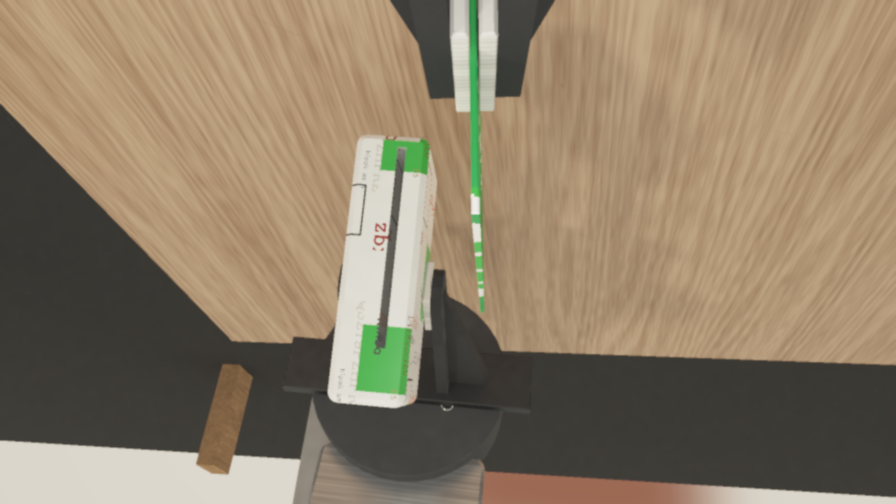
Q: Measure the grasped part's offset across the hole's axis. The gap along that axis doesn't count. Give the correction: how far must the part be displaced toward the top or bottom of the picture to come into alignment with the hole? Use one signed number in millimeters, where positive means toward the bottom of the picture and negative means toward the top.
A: +6.3 mm
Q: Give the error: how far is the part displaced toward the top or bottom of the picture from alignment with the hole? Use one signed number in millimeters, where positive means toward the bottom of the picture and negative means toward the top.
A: -6.3 mm
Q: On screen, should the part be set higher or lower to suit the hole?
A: lower
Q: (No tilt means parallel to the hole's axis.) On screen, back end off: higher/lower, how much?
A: Higher, 2°
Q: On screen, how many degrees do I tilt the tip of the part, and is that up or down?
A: 2°, up
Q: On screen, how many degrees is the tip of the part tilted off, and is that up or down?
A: 2°, down
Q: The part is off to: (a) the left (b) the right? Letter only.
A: b
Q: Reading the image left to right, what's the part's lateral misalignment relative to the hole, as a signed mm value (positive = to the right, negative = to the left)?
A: +24.1 mm
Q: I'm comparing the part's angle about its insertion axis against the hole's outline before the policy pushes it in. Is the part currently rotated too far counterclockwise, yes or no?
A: Yes.
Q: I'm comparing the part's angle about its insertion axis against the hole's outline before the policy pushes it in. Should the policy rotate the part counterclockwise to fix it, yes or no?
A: No.
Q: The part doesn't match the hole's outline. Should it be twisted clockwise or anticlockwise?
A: clockwise
